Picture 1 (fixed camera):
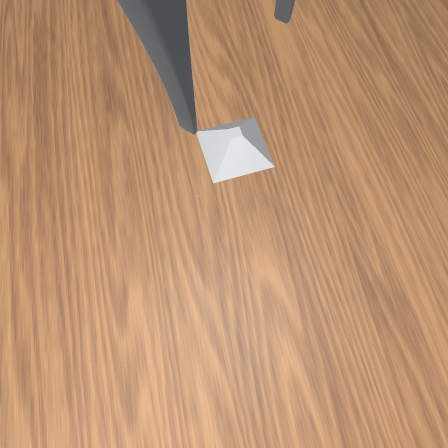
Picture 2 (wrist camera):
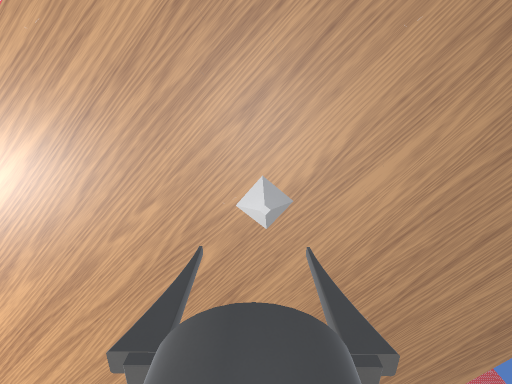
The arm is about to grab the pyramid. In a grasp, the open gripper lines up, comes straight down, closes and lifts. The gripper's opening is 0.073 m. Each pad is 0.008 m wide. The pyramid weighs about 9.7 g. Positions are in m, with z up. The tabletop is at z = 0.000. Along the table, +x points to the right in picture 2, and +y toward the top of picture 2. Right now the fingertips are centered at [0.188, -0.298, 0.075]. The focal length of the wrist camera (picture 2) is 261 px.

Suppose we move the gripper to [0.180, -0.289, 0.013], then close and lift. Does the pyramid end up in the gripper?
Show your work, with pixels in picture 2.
Open fingertips: [206, 204] and [286, 205]
Their height above the table: 0.013 m
Way in: clear.
The fingers overlap it by 0.004 m from their tips.
They meet a corner or a slope.
That's too steep for friction to hold.
Answer: No
